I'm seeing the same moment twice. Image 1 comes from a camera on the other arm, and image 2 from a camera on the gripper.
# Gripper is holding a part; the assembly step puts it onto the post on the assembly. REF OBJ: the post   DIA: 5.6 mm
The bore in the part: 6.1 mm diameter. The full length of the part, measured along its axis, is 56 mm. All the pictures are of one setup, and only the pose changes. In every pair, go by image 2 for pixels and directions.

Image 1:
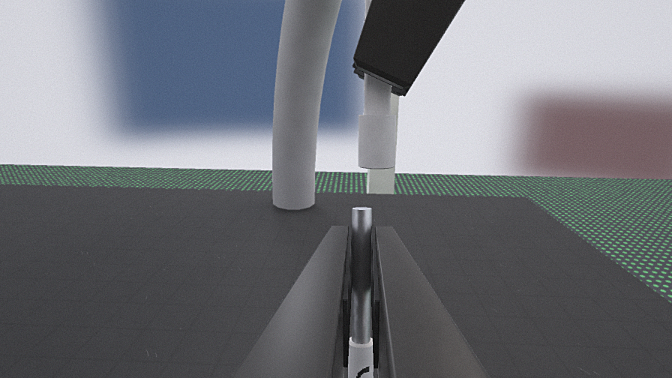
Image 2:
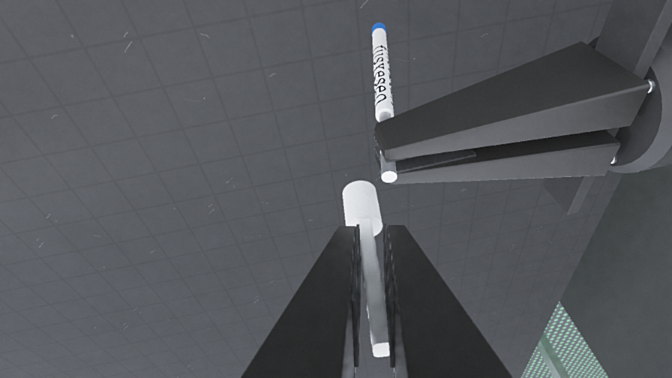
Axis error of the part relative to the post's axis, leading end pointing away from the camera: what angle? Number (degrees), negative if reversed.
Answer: 0
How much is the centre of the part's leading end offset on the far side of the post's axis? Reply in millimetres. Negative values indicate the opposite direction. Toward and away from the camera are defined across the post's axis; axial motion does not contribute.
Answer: -4.4
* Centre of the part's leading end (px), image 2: (359, 192)

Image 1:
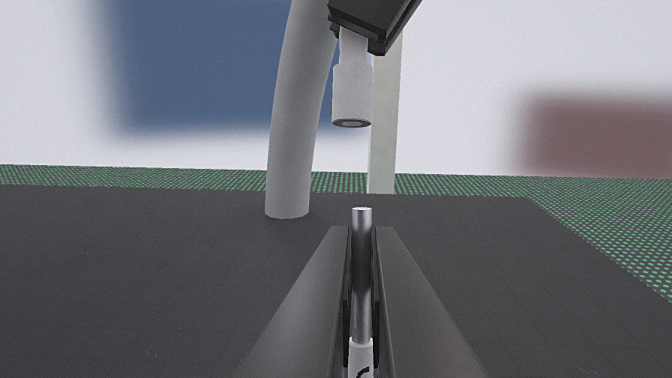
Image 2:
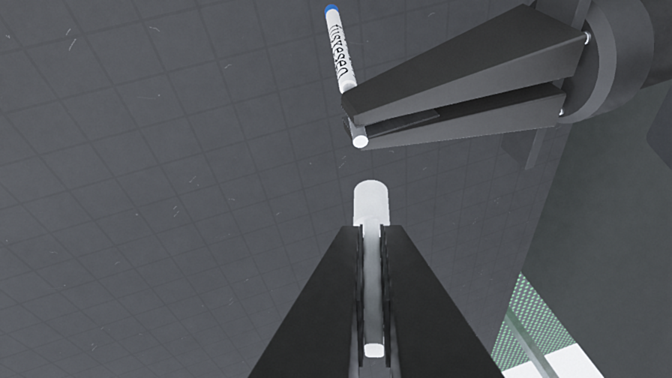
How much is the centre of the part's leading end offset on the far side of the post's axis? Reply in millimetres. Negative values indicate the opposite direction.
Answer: 3.0
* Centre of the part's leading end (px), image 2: (370, 191)

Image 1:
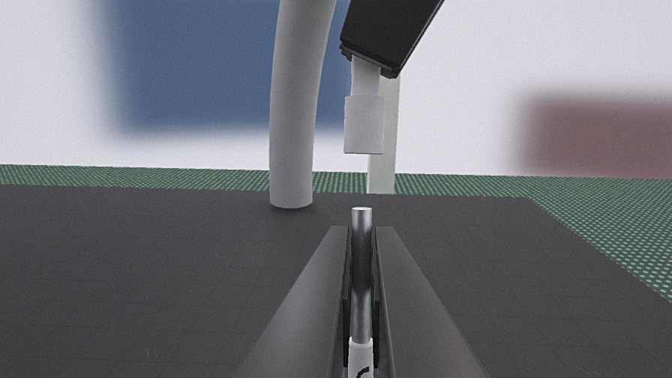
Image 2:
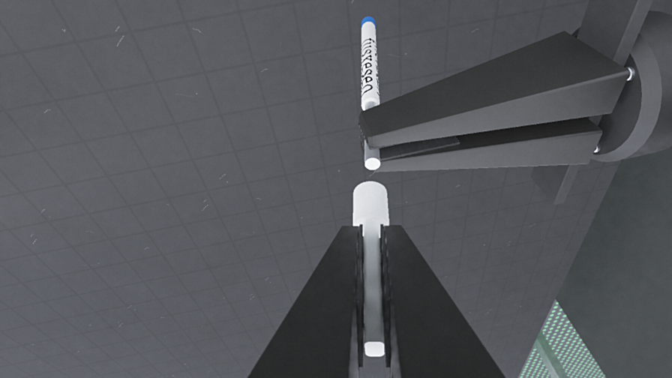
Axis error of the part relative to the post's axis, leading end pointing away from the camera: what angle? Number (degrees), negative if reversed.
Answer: 1
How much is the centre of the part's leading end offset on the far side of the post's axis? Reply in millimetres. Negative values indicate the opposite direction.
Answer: -0.3
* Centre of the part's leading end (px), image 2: (370, 193)
